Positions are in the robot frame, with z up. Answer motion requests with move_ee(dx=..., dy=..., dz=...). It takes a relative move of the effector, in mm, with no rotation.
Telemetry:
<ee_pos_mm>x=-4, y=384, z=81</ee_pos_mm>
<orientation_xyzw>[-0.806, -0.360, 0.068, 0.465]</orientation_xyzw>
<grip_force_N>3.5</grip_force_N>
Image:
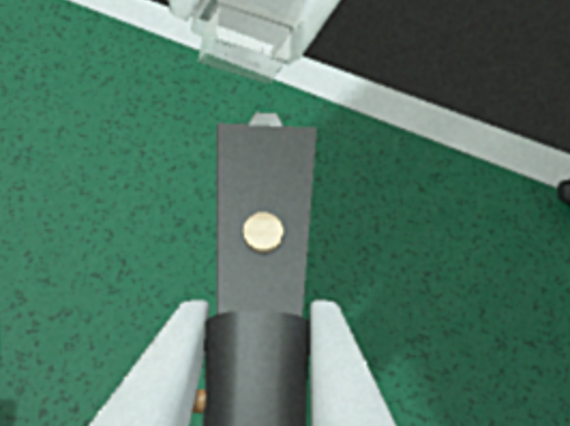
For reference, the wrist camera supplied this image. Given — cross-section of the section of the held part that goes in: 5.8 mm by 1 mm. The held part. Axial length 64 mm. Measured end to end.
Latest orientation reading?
[-0.806, -0.360, 0.068, 0.465]

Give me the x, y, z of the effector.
x=-4, y=384, z=81
